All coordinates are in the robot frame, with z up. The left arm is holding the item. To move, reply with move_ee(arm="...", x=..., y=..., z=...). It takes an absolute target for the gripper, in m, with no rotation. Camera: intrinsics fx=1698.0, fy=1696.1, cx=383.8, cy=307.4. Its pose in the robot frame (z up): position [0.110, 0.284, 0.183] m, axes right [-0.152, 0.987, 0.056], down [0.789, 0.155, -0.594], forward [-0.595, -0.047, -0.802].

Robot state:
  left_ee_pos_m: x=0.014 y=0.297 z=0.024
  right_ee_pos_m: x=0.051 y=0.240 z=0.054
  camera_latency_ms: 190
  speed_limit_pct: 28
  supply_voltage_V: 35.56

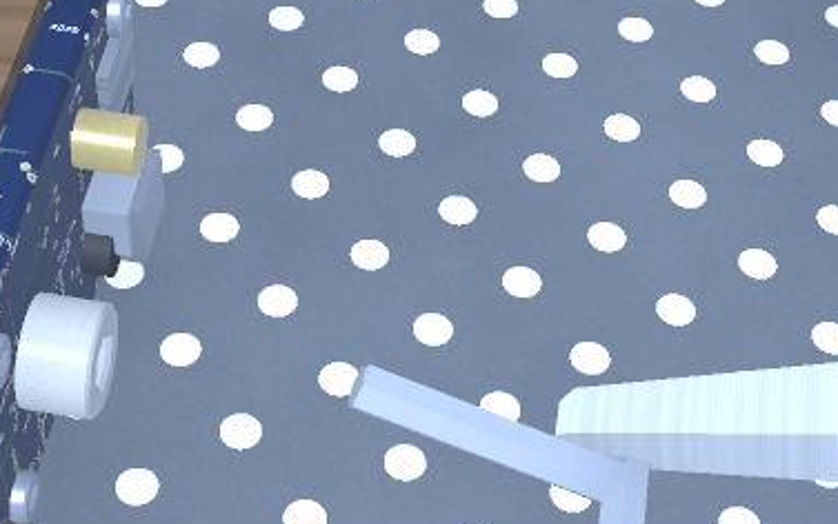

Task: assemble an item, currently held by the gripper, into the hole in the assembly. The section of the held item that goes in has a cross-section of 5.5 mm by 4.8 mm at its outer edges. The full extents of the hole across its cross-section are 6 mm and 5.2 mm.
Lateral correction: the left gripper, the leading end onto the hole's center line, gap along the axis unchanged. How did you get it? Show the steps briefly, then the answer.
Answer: Now at x=0.014 y=0.297 z=0.024
Move by x=0.004 y=0.000 z=0.002
x: 0.014 + 0.004 = 0.018
y: 0.297 + 0.000 = 0.297
z: 0.024 + 0.002 = 0.026
Answer: move_ee(arm="left", x=0.018, y=0.297, z=0.026)
